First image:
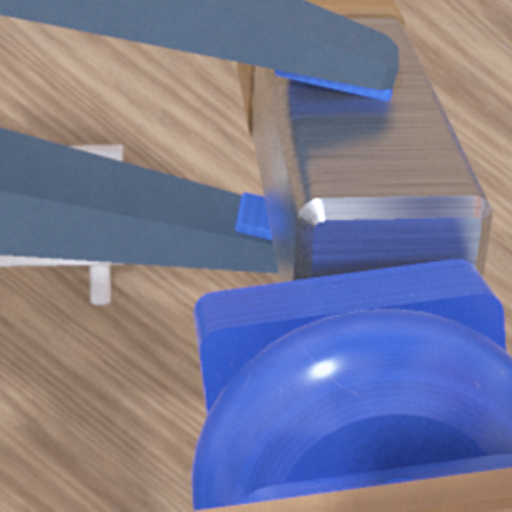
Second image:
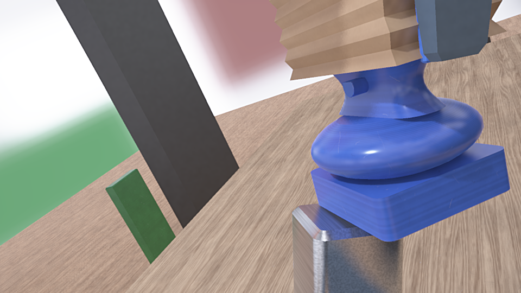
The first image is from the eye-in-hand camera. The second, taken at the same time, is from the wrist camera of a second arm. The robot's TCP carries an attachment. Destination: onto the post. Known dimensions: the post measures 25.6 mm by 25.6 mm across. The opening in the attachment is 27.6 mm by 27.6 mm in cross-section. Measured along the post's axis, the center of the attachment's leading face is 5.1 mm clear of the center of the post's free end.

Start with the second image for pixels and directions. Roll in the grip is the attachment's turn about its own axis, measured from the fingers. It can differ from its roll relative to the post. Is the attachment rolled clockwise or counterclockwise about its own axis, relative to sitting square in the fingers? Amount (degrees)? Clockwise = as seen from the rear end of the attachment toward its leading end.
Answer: counterclockwise, 7°
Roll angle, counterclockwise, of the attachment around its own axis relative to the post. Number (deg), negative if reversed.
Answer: 6
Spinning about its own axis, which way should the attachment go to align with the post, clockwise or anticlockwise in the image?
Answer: It should go clockwise.
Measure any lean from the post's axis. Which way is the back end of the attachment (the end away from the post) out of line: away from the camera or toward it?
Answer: Toward it
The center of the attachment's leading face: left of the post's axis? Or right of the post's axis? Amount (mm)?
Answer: right, 16.4 mm
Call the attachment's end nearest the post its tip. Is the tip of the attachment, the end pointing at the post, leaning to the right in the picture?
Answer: Yes
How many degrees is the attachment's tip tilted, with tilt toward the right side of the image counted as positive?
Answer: 13°
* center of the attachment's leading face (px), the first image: [345, 402]
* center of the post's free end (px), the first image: [391, 285]
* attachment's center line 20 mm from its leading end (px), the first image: [379, 490]
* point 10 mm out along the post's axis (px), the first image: [407, 336]
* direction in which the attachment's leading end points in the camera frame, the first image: [-0.04, -0.25, 0.97]
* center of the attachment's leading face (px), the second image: [404, 197]
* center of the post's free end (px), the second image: [343, 213]
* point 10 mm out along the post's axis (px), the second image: [343, 179]
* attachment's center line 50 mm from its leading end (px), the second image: [365, 16]
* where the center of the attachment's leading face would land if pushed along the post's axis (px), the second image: [403, 214]
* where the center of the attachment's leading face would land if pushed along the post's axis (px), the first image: [339, 375]
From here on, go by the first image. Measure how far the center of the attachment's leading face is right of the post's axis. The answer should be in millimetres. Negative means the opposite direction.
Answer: -9.9
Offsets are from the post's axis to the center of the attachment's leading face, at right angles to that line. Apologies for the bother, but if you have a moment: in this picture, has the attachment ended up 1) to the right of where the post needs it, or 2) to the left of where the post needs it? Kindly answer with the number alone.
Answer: 2
